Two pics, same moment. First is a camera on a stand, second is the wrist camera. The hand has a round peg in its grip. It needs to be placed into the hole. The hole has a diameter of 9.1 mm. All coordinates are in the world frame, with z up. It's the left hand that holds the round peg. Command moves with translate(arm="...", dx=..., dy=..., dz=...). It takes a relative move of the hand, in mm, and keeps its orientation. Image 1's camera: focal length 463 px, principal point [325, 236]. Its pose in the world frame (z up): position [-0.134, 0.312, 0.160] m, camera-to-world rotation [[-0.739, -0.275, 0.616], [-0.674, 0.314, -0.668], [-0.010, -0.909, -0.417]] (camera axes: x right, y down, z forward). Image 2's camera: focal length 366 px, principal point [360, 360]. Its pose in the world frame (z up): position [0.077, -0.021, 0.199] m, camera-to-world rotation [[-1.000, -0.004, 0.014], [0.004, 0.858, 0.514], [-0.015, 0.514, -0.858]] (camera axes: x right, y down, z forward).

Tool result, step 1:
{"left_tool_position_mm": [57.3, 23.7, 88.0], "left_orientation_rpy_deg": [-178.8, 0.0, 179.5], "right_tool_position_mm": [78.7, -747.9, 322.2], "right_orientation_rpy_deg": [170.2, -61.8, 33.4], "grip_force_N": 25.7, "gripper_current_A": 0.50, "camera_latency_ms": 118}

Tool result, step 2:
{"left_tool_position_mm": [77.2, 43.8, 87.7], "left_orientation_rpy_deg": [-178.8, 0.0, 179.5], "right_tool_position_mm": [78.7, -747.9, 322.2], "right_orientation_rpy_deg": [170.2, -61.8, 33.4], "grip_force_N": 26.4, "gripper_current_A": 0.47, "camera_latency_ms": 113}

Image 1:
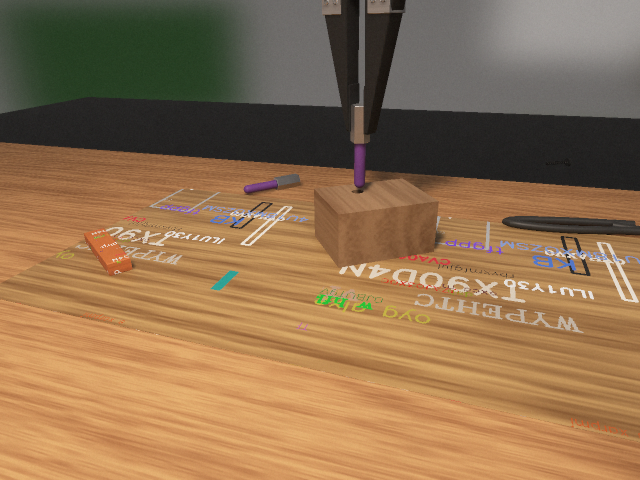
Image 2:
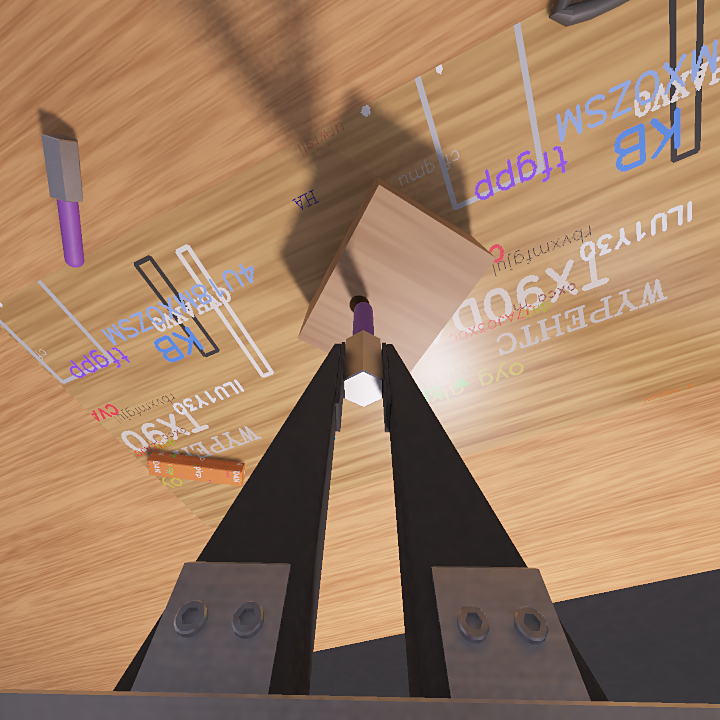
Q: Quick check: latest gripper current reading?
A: 0.47 A

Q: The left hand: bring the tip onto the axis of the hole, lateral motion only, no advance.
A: translate(arm="left", dx=1.9, dy=0.0, dz=0.0)

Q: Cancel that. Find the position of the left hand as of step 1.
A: [57.3, 23.7, 88.0]
